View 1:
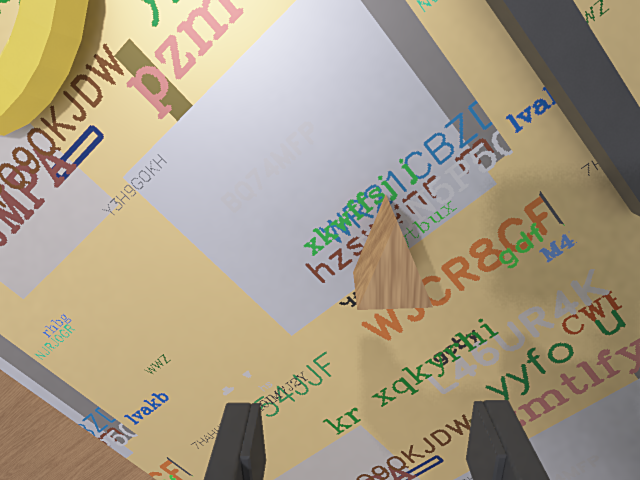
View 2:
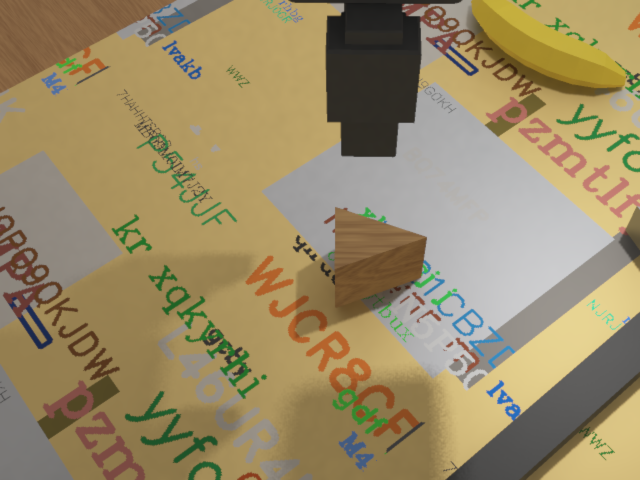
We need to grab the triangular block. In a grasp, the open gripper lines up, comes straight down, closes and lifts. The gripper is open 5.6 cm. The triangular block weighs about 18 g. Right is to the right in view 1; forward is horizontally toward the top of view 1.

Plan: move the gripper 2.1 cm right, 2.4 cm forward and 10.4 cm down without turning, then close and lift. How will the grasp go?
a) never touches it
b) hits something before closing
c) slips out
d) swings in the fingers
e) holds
e
